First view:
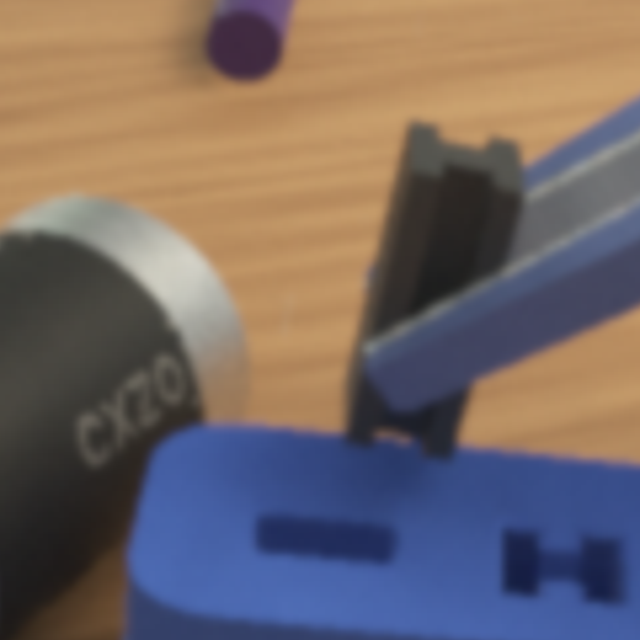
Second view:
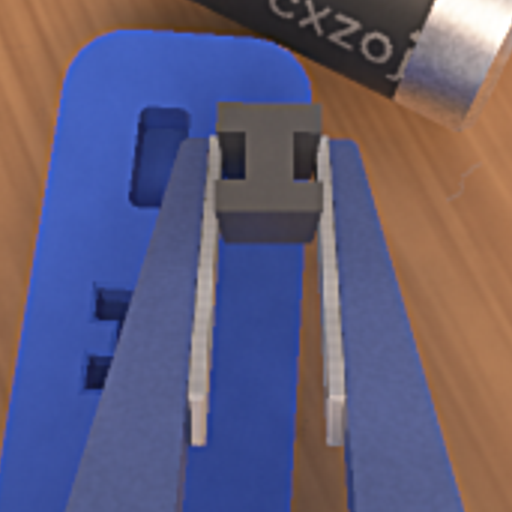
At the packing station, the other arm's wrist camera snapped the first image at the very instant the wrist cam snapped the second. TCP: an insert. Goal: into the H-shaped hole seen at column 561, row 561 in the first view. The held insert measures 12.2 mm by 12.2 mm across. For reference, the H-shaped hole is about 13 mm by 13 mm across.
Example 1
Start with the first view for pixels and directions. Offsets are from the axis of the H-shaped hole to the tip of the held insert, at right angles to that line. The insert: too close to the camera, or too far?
Too far

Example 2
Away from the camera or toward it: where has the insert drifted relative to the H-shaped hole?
Away from it

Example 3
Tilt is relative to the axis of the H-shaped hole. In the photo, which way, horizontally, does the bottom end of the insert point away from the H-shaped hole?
Left

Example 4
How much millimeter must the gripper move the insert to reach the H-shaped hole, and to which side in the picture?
20 mm to the right

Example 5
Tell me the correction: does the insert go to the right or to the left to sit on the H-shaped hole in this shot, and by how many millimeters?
To the right, 20 millimeters

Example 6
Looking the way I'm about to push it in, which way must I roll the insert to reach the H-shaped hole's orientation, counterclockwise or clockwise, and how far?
Clockwise, 3°.

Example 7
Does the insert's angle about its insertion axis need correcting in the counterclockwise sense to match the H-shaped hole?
No.

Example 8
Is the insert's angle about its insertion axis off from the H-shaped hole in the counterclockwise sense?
Yes.
